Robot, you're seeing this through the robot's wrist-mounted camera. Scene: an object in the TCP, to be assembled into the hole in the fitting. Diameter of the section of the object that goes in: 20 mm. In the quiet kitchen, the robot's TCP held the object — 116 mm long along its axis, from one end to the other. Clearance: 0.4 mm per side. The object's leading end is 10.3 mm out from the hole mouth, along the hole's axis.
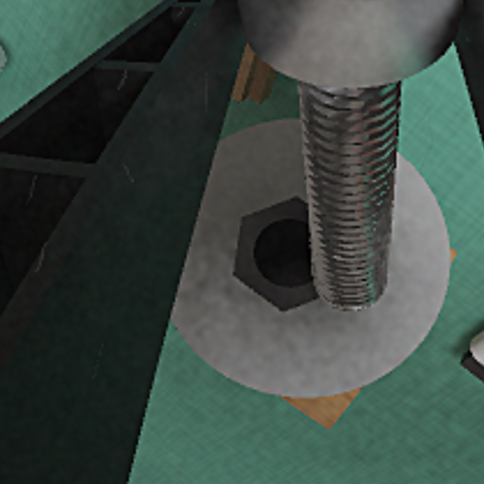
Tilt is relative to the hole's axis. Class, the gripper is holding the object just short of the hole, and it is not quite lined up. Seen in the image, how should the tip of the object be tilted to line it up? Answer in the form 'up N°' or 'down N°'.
up 23°
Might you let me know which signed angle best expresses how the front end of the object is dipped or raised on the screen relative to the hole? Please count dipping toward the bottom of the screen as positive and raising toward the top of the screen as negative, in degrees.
+23°
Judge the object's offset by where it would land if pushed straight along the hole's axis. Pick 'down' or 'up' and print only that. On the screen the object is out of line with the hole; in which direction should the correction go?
up
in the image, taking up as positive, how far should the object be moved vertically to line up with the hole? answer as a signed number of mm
+9 mm
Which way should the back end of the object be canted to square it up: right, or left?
It should be canted right.
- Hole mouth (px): [289, 253]
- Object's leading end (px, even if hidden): [350, 281]
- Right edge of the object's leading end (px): [383, 280]
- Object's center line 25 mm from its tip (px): [350, 234]
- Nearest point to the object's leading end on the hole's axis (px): [289, 248]
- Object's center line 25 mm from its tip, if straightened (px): [356, 271]
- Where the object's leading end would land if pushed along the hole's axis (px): [348, 284]
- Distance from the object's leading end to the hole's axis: 19 mm
